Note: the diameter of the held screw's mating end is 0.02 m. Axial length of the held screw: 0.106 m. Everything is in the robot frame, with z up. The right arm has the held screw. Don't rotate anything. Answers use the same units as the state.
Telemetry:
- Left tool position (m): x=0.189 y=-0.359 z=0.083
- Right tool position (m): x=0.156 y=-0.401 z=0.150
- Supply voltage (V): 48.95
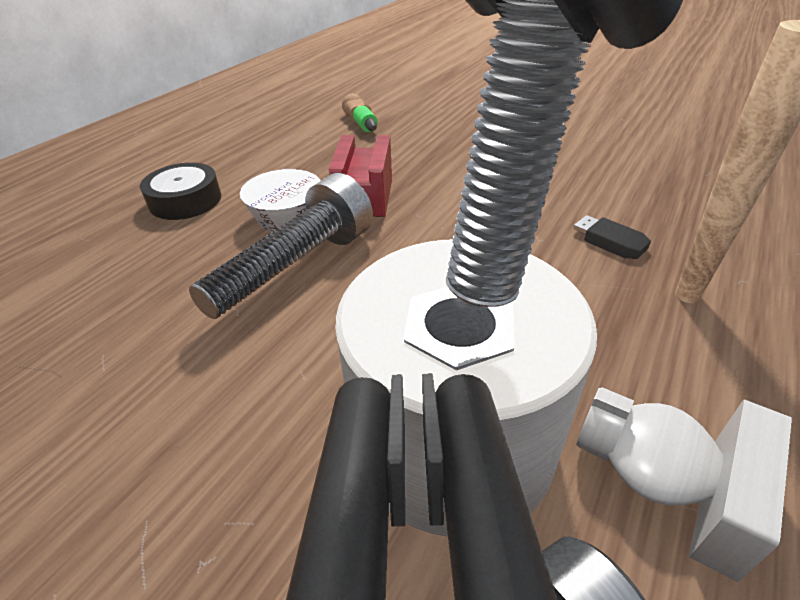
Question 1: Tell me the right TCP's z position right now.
0.150 m
